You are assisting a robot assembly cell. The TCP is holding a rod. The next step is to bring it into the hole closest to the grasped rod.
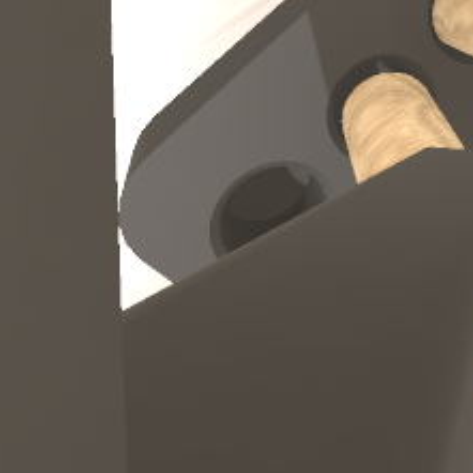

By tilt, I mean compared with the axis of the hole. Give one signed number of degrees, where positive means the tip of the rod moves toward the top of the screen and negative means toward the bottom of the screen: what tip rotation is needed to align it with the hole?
-7
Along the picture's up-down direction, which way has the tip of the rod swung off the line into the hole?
Upward
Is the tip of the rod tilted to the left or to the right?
The tip is tilted to the right.
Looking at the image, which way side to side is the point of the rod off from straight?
Right
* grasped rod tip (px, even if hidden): (387, 113)
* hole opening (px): (383, 109)
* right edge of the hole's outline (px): (430, 103)
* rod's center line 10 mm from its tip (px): (398, 139)
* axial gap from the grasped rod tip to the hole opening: 2.2 mm
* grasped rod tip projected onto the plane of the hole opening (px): (383, 109)
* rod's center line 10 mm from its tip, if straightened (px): (405, 130)
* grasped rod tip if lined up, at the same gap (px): (387, 113)
